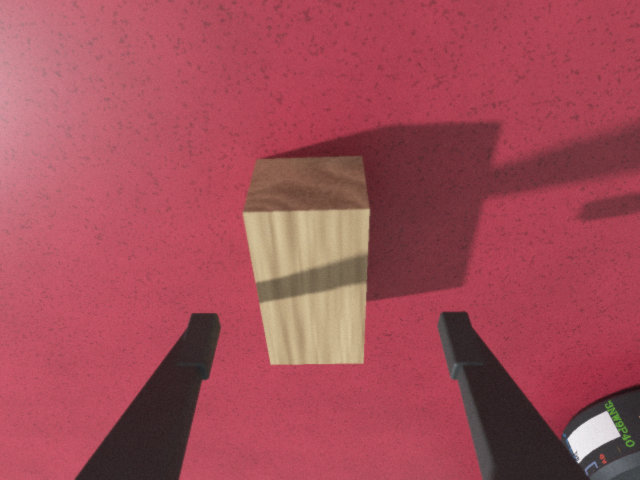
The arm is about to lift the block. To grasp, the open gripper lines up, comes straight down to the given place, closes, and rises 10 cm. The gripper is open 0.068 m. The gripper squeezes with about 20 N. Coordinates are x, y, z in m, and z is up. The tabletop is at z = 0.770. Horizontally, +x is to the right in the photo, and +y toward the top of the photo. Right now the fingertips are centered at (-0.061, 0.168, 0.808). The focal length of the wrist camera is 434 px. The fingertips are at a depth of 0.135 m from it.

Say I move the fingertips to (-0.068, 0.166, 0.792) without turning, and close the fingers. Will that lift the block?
Yes

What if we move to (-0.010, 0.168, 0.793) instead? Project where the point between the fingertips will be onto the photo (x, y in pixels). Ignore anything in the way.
(480, 286)

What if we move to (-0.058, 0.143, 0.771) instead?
(335, 288)

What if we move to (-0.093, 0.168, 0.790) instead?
(236, 277)
